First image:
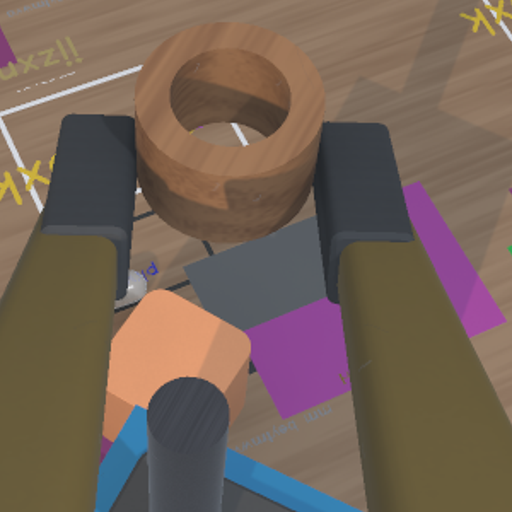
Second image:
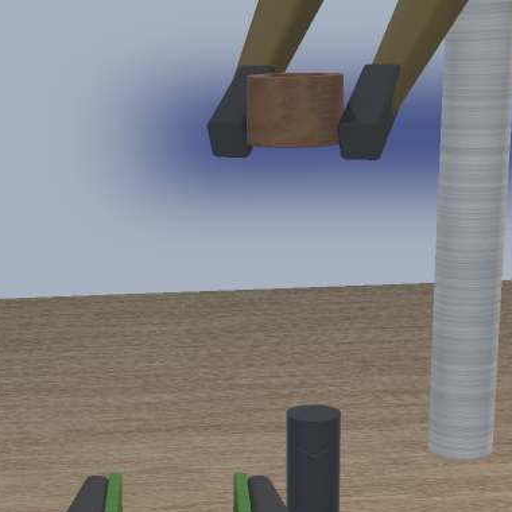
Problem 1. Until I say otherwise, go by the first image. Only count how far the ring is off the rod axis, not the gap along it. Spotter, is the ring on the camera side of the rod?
No
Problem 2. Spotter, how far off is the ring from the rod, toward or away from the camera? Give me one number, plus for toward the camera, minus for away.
-4 mm
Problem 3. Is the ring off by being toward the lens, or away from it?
Away from the lens, 4 mm.
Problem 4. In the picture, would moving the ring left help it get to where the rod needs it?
Yes
